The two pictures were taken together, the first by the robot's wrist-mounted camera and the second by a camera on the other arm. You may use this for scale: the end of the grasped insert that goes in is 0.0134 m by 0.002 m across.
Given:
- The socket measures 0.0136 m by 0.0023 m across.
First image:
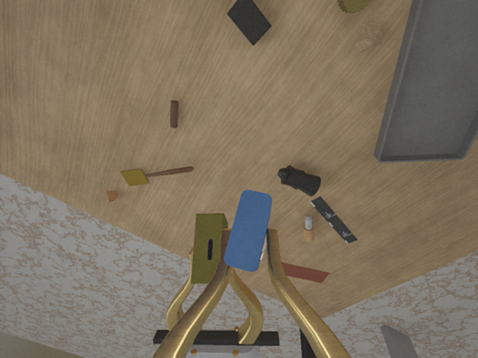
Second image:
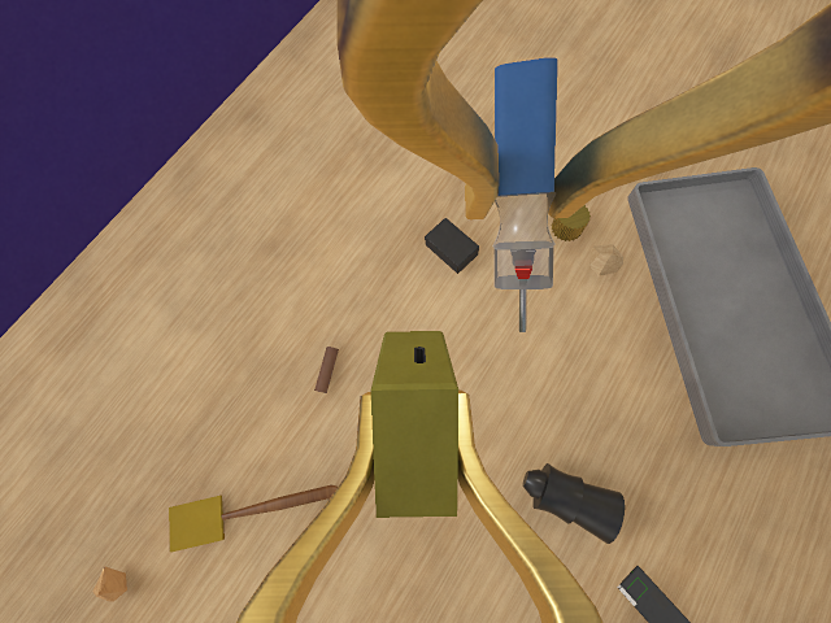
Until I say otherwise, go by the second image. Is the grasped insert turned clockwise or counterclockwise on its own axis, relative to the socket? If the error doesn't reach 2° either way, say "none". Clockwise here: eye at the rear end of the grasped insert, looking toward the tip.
Clockwise

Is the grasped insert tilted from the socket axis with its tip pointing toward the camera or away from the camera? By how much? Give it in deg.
1.9° away

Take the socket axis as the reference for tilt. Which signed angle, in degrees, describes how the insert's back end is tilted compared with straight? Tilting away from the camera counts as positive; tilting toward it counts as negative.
-1.9°

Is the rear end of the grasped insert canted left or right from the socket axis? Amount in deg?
2.3° left

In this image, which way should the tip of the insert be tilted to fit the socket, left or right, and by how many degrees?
Left, 2.3 degrees

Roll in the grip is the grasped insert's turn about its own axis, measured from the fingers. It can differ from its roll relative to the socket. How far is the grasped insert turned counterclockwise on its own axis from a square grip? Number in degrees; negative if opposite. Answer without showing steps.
-14.7

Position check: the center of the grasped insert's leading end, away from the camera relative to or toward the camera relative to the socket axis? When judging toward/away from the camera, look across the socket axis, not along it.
Away

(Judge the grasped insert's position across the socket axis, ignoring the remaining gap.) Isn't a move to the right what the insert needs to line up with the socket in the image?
No
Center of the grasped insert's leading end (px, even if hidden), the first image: [253, 244]
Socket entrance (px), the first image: [210, 249]
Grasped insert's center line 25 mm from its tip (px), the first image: [252, 240]
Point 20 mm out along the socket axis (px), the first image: [205, 245]
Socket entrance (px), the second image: [419, 354]
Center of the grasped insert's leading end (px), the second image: [522, 325]
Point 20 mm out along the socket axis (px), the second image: [418, 288]
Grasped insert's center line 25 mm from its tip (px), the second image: [523, 241]
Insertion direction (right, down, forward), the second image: [0.01, 0.97, 0.23]
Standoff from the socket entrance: 7.7 mm
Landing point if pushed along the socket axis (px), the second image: [521, 350]
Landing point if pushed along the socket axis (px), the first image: [253, 246]

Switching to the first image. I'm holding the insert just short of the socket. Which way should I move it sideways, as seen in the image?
Left.

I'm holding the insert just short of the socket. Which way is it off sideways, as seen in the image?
Right.
